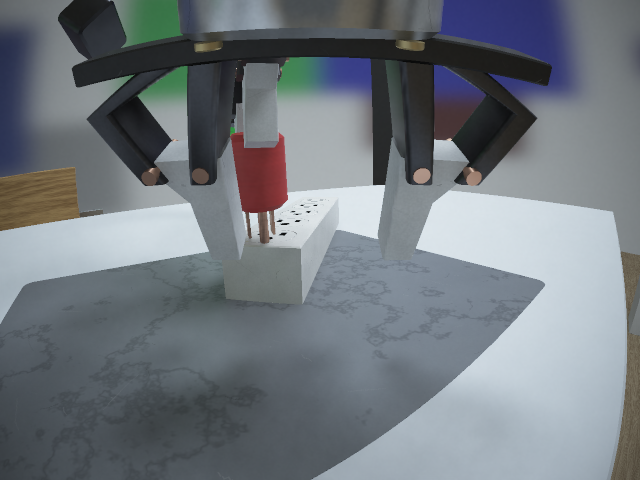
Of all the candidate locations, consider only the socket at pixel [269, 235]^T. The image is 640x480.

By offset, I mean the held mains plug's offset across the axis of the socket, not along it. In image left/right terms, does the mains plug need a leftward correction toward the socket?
No
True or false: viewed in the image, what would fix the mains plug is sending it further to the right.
True
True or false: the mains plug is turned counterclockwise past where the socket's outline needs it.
True
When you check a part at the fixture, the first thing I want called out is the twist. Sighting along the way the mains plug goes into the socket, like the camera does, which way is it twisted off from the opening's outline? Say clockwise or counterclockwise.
counterclockwise
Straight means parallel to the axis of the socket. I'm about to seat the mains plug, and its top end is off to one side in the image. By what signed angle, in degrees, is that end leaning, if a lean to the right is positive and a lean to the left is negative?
-3°
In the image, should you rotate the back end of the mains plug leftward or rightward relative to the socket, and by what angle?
Rightward, 3°
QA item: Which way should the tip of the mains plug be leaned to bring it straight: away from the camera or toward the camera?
The tip should be leaned 9° toward the camera.
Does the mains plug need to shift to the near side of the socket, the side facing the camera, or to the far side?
far
